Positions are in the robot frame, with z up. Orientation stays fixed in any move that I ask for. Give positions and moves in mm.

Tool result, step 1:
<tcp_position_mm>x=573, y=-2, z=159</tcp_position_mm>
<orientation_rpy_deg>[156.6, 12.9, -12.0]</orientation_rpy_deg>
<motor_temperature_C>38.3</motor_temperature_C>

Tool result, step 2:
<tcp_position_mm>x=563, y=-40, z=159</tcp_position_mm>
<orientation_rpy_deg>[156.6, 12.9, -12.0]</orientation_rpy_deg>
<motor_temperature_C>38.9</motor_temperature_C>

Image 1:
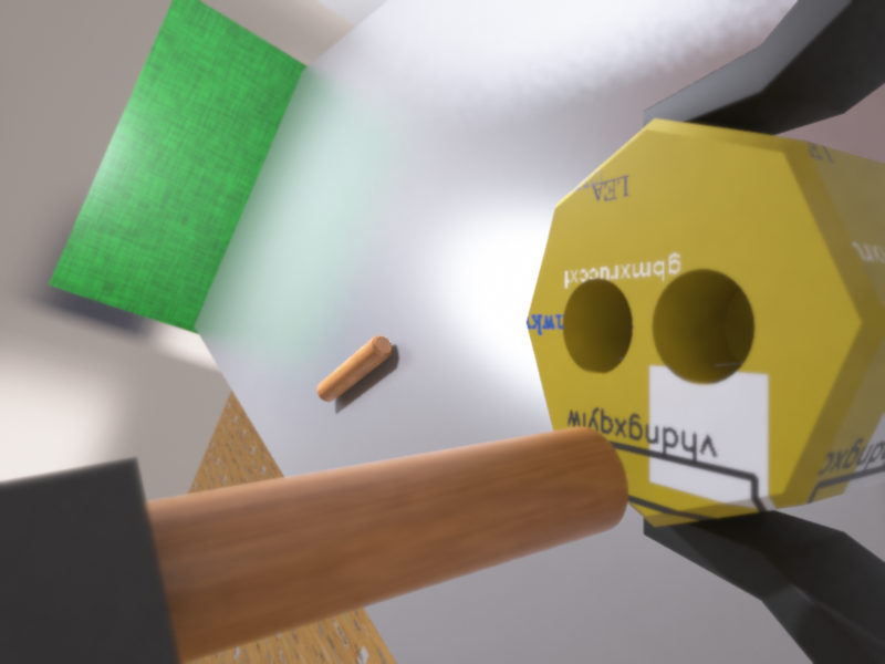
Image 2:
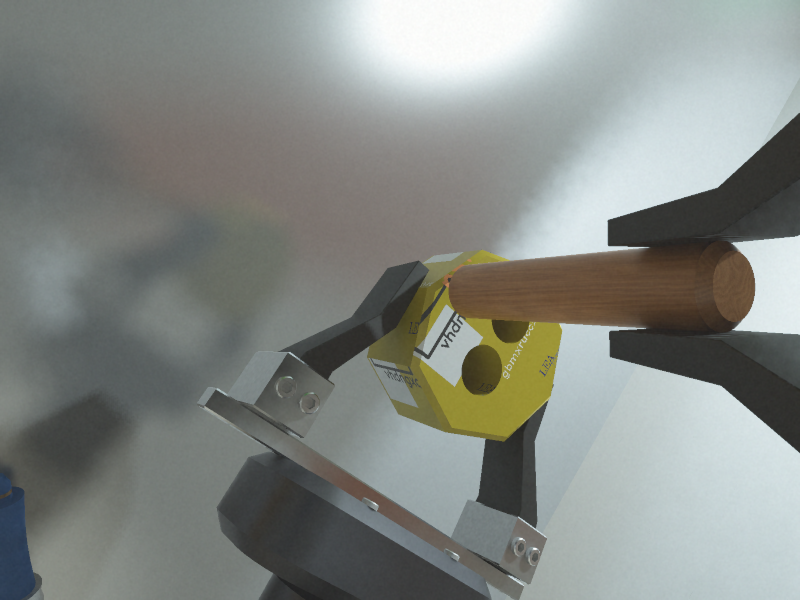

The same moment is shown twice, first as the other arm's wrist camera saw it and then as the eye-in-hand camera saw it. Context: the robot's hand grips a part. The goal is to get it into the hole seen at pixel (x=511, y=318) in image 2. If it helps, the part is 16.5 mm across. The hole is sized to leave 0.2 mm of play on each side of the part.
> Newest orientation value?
[156.6, 12.9, -12.0]
